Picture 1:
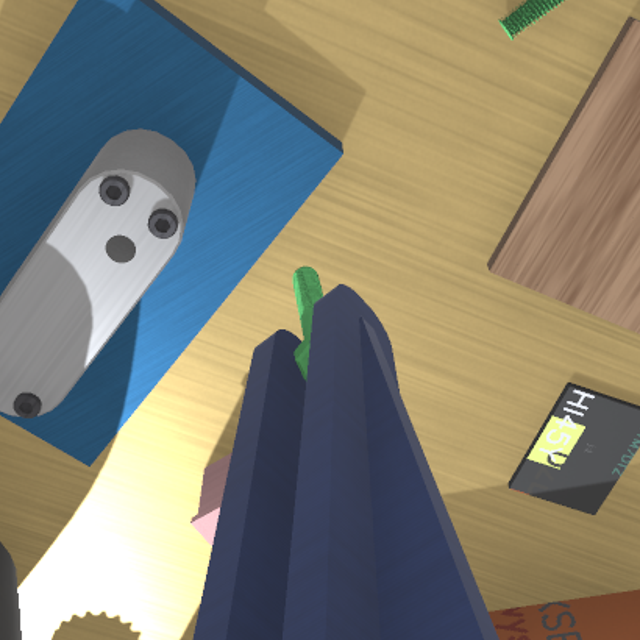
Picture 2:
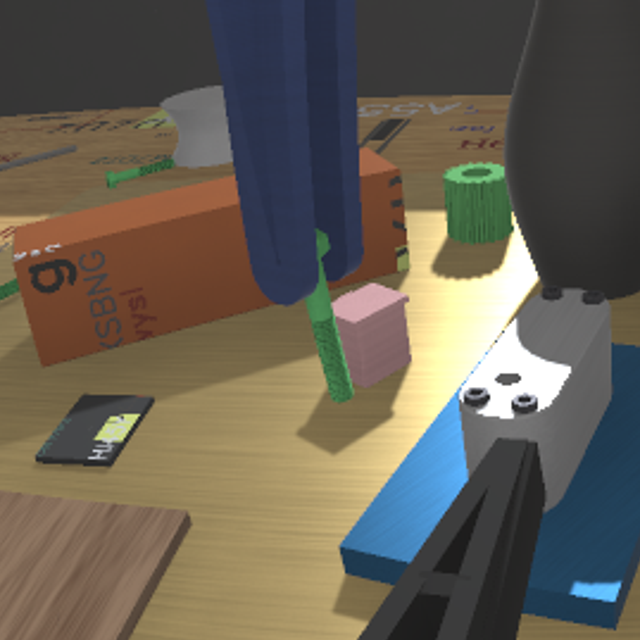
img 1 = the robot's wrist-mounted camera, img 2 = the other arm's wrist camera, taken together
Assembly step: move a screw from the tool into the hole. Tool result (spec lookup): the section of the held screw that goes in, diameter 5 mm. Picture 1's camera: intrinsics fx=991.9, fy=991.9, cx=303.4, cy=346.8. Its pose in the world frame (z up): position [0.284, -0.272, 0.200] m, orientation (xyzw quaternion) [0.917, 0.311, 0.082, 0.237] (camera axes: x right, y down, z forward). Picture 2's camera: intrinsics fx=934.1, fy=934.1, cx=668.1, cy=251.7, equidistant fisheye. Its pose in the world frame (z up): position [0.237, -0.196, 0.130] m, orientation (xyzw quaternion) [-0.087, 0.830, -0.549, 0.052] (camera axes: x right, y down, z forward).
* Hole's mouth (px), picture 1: (120, 249)
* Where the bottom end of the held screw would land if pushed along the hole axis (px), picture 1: (305, 277)
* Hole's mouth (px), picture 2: (508, 378)
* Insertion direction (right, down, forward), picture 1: [0.00, -0.49, 0.87]
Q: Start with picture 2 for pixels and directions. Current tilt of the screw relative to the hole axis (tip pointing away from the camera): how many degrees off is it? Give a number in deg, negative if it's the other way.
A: +5
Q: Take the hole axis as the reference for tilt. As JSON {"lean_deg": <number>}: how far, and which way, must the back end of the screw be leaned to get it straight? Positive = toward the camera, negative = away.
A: {"lean_deg": -5}
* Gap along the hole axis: 0.4 mm
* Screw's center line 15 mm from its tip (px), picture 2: (326, 334)
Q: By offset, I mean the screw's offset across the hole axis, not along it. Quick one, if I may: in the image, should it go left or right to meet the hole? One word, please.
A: right
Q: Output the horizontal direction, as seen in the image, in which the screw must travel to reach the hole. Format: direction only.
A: right
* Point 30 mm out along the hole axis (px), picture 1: (90, 325)
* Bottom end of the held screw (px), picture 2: (342, 396)
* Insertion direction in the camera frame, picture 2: [-0.01, 0.92, 0.39]
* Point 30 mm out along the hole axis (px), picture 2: (498, 243)
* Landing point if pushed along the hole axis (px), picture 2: (342, 397)
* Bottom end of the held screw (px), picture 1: (305, 278)
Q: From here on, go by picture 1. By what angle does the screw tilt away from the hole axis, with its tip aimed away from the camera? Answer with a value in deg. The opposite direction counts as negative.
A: +5
